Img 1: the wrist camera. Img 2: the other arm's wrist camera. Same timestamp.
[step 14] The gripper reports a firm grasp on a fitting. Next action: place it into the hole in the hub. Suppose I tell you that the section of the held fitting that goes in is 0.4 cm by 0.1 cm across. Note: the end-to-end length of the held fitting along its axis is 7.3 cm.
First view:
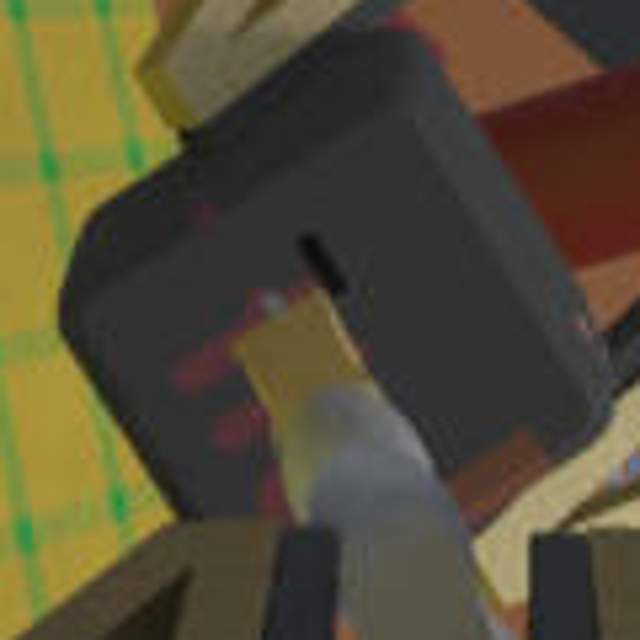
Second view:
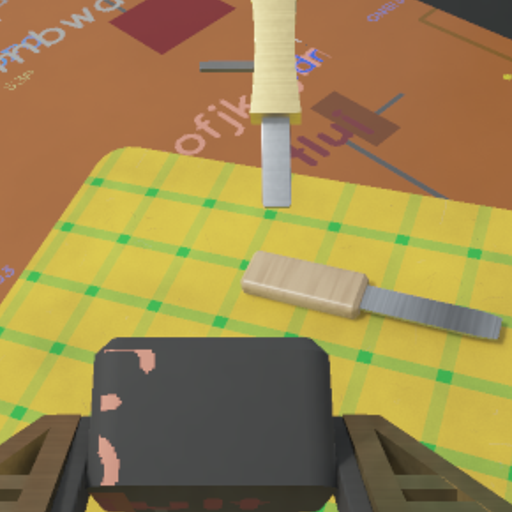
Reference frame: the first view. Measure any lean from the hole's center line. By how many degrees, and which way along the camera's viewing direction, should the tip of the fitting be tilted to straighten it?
6° toward the camera
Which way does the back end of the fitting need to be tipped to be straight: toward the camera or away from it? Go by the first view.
The back end needs to be tipped away from the camera.
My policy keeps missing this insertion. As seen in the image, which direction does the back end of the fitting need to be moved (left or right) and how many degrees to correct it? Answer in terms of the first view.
Left, 7 degrees
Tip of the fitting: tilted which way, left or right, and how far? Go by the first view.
7° to the left
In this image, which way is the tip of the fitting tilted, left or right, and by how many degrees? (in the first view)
Left, 7 degrees
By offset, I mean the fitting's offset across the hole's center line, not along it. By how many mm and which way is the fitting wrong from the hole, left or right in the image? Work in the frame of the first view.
2.0 mm left
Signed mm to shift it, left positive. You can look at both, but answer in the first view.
-2.0 mm
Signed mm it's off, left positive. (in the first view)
2.0 mm
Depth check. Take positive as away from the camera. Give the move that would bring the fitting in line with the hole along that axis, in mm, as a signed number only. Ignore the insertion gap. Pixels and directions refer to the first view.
+2.3
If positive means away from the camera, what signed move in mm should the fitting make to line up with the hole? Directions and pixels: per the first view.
+2.3 mm
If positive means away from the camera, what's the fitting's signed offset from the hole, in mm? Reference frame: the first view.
-2.3 mm
